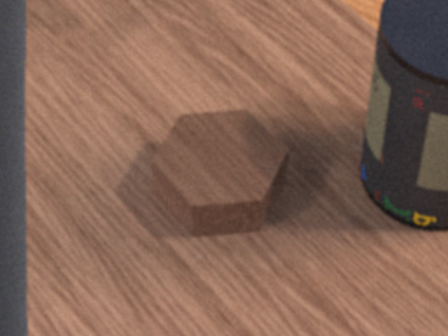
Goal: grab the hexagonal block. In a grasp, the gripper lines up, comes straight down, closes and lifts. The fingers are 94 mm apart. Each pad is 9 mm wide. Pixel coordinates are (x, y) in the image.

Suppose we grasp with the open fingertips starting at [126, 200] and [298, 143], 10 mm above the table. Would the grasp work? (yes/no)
yes
